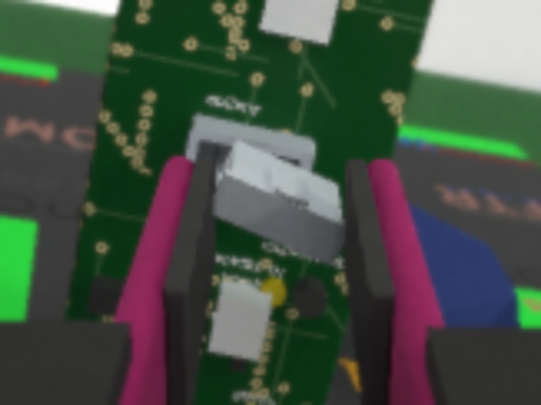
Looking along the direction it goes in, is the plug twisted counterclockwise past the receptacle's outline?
No.

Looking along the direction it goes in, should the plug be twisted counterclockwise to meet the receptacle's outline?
Yes.

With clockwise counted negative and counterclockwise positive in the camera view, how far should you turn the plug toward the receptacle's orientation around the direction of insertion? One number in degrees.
+12°

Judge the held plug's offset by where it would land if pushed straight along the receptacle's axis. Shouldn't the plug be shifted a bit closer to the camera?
No

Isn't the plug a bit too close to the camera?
Yes

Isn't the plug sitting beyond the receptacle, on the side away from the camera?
No

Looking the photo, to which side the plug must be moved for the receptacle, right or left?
Left

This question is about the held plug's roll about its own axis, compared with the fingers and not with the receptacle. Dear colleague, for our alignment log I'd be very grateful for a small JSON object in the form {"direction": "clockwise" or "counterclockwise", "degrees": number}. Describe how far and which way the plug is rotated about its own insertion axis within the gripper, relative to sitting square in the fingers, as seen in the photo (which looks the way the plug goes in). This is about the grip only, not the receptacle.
{"direction": "clockwise", "degrees": 24}

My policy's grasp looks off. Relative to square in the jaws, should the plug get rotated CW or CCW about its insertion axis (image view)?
CCW

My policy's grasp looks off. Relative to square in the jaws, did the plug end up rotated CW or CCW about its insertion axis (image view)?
CW
